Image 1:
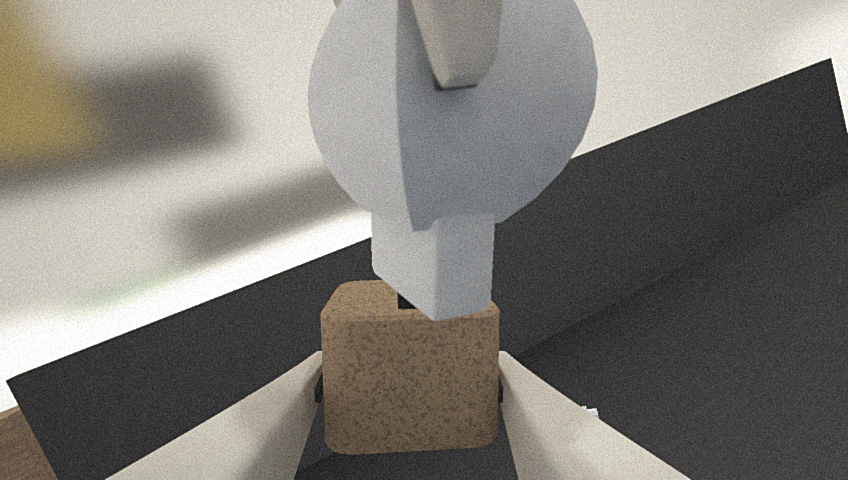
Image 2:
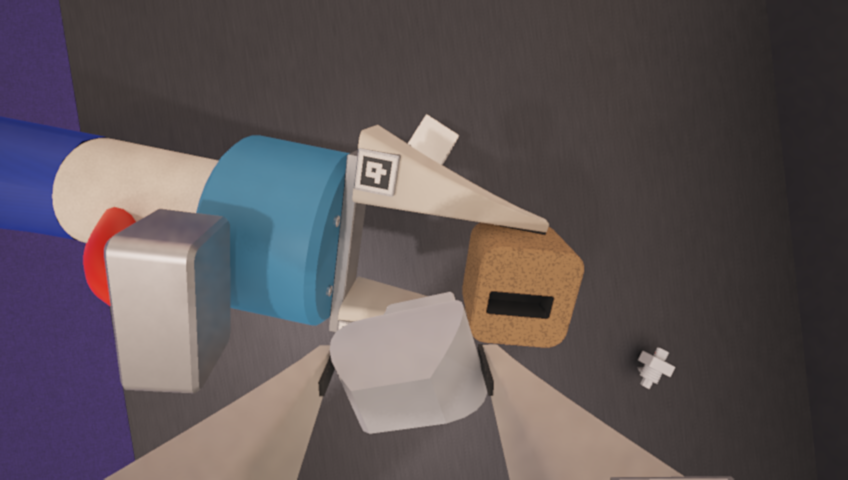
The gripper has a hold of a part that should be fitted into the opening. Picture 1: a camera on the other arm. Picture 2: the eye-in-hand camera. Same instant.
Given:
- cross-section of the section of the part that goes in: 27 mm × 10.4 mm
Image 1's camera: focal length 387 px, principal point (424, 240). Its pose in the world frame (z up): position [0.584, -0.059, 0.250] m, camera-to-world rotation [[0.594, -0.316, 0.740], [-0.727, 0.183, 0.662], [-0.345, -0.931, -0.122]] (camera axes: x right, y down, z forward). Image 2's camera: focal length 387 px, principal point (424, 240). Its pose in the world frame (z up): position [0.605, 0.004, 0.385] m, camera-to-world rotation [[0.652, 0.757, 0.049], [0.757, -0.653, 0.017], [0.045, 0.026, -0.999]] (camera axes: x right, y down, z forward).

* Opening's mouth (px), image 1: (417, 295)
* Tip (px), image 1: (423, 288)
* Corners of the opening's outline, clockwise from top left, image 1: (397, 285), (431, 284), (442, 308), (397, 309)
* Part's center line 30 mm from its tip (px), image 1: (425, 115)
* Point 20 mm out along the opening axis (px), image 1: (416, 227)
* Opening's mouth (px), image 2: (519, 305)
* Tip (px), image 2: (423, 309)
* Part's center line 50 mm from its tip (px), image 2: (399, 403)
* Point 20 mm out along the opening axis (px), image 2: (532, 332)
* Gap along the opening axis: 11.8 mm
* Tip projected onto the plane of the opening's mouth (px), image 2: (423, 294)
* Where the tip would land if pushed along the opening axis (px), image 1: (424, 350)
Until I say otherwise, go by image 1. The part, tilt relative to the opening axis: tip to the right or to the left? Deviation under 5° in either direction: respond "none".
none
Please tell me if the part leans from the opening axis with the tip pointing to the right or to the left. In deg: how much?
Left, 0.8°
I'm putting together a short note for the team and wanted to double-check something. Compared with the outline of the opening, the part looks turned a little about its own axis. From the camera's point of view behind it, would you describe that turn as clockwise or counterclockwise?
Counterclockwise
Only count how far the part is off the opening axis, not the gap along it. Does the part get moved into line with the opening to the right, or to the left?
left
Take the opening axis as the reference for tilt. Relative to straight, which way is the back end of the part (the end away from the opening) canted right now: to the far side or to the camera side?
Camera side
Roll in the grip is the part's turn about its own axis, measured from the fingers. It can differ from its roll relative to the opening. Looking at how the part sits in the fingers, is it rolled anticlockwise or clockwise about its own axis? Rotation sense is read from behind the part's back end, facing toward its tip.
Anticlockwise
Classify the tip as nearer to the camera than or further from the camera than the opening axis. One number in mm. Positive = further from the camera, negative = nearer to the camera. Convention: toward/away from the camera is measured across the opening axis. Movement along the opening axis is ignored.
-41.6
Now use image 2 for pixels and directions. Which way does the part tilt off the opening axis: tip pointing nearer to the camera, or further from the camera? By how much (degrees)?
Further, 2.5°
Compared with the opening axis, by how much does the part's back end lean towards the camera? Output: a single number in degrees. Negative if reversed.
+2.5
